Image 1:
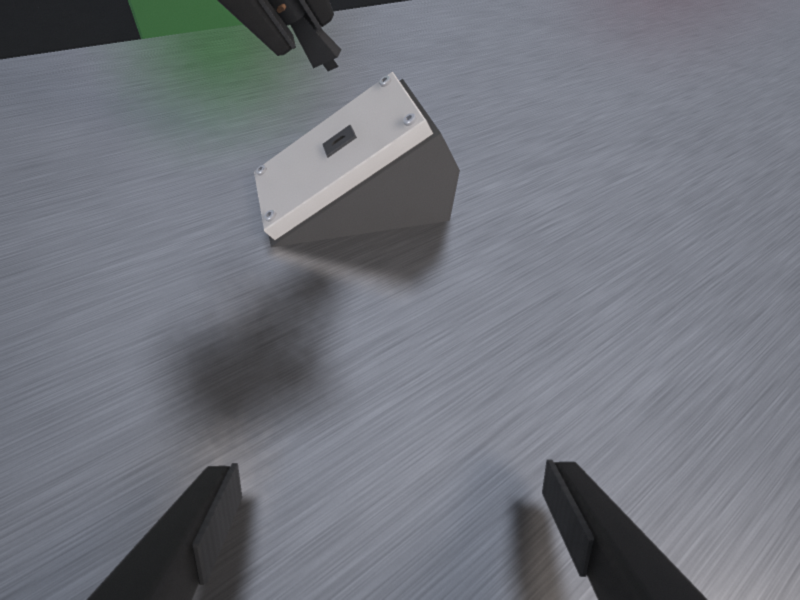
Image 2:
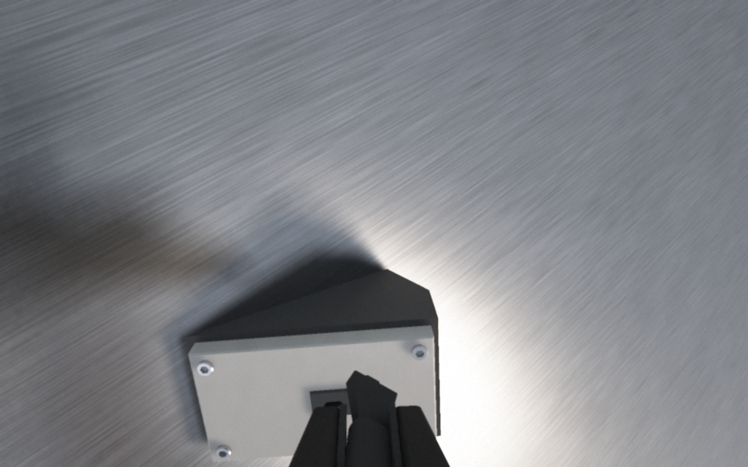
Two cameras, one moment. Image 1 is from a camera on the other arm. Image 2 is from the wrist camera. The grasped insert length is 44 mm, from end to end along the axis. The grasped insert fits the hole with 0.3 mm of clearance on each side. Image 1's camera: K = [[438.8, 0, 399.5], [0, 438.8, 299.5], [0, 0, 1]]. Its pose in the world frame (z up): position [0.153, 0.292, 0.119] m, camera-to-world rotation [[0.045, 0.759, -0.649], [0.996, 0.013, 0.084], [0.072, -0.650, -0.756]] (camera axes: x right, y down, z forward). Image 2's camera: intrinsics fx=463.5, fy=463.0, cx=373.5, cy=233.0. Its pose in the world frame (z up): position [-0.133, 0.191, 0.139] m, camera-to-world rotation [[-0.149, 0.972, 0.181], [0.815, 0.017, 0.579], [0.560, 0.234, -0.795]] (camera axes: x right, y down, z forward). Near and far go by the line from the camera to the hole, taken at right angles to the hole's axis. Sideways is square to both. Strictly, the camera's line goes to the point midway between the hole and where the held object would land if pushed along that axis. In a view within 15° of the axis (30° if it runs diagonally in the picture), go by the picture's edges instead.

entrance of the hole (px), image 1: (338, 139)
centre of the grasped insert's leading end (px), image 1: (333, 68)
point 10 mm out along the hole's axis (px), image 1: (325, 123)
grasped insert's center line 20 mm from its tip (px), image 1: (305, 28)
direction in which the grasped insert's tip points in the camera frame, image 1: [0.51, 0.48, 0.72]
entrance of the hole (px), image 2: (333, 404)
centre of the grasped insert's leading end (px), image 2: (372, 379)
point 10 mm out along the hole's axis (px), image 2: (332, 423)
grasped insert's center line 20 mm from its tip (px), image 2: (370, 420)
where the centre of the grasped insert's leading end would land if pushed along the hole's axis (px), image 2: (370, 349)
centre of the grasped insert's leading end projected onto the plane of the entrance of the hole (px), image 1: (353, 98)
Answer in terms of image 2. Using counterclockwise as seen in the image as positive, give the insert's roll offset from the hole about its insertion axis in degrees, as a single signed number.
-35.3
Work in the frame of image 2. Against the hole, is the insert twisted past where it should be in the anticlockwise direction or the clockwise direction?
clockwise
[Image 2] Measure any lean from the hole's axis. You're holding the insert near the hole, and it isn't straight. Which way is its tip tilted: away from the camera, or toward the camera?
away
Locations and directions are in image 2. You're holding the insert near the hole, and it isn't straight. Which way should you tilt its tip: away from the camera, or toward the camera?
toward
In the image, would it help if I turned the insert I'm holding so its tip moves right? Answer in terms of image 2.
No
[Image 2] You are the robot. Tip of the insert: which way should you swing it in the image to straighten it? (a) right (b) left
b
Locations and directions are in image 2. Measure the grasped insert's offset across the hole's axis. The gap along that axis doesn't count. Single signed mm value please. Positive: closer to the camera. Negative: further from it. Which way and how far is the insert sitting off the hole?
23.7
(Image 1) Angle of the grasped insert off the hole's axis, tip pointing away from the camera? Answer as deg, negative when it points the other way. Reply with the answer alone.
-4.1
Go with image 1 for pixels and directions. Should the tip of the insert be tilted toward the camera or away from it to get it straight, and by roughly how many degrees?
Away from the camera, 4.1°
